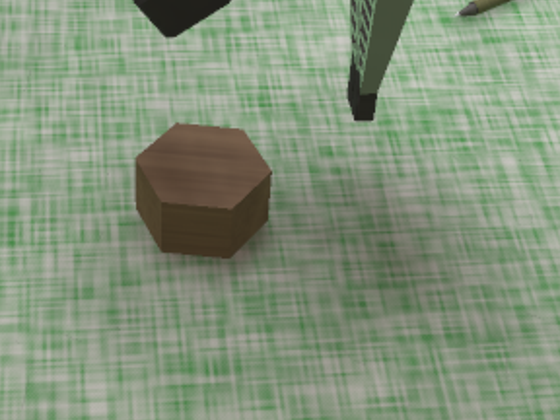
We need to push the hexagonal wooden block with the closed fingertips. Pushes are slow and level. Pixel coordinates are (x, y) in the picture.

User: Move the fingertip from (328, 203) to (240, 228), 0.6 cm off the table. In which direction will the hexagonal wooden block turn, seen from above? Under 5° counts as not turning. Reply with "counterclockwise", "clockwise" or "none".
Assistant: clockwise
